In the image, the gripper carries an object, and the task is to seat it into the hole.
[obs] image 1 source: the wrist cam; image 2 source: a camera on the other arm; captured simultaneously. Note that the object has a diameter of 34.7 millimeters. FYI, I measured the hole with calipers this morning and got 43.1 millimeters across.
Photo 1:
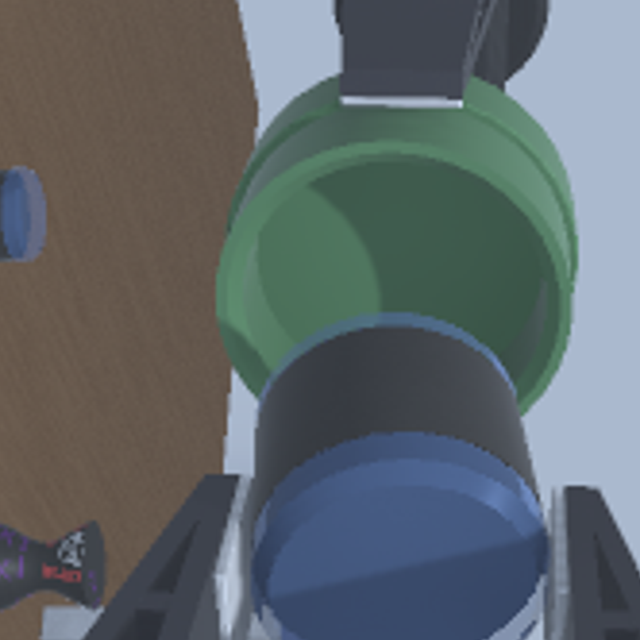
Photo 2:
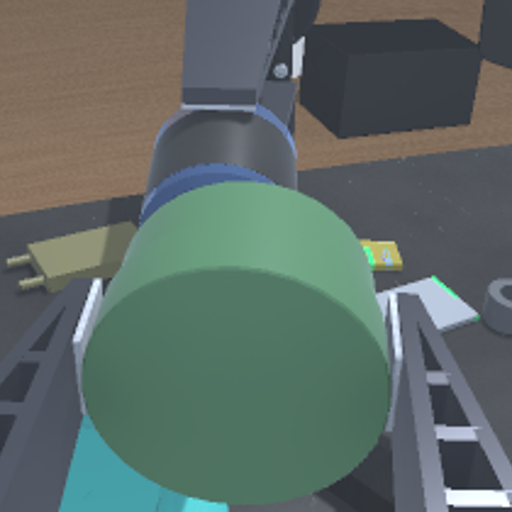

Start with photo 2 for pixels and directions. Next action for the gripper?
Swing the object's tail end 3° to the right and 7° away from the viewer, pivoting on its leading end. Move the object 7.3 mm to the right. Then push it straight in.
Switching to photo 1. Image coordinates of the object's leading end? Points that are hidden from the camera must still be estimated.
[386, 419]
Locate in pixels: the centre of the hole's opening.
[392, 309]
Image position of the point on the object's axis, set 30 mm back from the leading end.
[400, 561]
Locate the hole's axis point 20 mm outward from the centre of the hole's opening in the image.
[382, 379]
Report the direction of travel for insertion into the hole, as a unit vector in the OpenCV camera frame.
[0.05, -0.58, 0.81]
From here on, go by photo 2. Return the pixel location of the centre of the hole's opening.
[246, 294]
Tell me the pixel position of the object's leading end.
[217, 245]
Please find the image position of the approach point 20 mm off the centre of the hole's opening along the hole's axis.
[252, 242]
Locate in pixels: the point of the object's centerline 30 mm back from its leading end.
[223, 168]
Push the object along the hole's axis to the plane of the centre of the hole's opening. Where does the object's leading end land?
[209, 291]
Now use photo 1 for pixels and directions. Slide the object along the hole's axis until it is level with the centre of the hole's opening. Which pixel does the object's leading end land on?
[395, 355]
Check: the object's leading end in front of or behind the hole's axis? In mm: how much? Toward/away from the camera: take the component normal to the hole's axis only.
behind, 7.2 mm
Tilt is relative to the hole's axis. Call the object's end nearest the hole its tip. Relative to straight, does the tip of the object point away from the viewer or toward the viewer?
toward
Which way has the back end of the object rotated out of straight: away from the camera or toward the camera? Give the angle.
Away from the camera, 2°
